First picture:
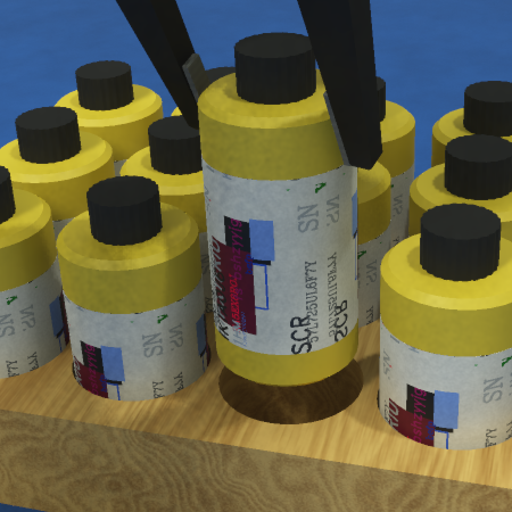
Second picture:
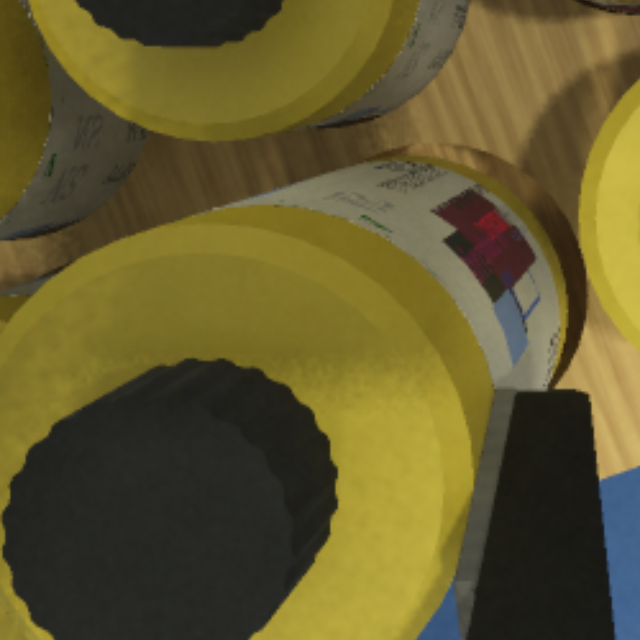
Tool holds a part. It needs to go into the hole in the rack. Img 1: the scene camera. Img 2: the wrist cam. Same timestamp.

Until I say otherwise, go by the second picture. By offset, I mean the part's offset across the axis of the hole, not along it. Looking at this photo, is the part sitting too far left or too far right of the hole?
It's sitting too far left.
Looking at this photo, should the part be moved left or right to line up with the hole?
It should be moved right.
